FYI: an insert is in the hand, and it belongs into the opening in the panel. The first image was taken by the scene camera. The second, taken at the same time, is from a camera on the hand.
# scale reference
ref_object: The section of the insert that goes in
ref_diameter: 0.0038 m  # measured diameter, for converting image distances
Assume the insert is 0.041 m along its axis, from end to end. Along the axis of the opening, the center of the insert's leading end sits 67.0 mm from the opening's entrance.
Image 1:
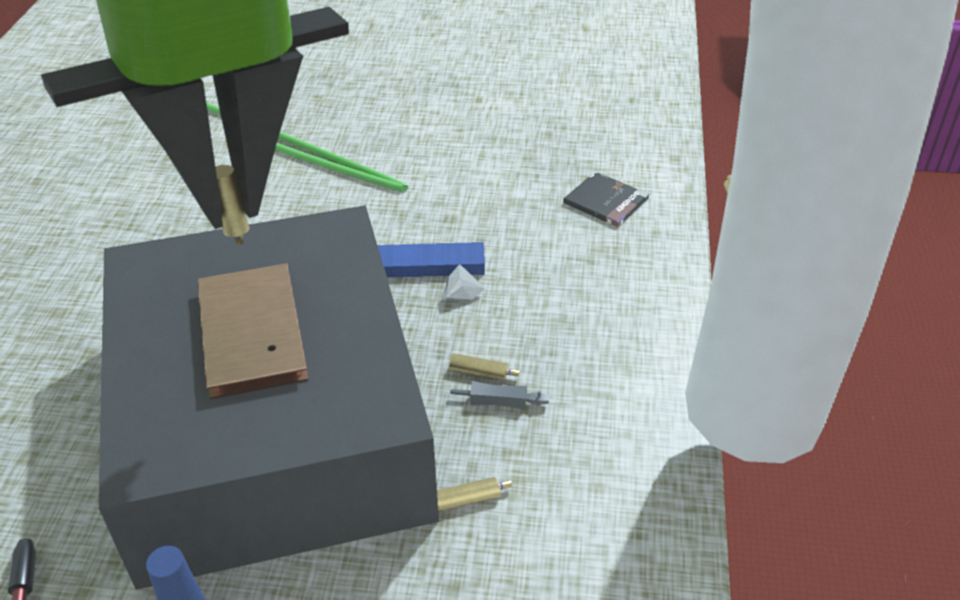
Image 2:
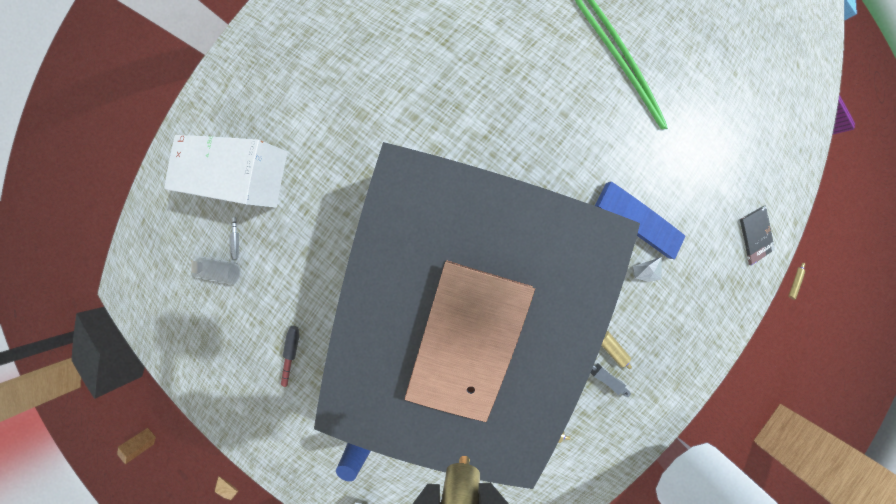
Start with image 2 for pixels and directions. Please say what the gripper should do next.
Swing the insert's back end 3° to the right, pivoting on its tip. Shift the insert 3 mm to the right and 4 mm further from the camera. Then guide it straight in.
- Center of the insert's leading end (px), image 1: (239, 242)
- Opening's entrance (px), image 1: (271, 348)
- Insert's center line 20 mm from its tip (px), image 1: (230, 209)
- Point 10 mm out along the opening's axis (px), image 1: (268, 333)
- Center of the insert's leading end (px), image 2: (464, 459)
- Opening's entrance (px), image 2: (470, 390)
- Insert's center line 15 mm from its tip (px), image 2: (461, 486)
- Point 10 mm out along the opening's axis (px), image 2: (471, 398)
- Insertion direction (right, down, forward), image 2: [0.04, -0.05, 1.00]
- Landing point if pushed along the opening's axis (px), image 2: (465, 383)
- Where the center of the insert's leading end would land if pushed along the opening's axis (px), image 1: (263, 345)
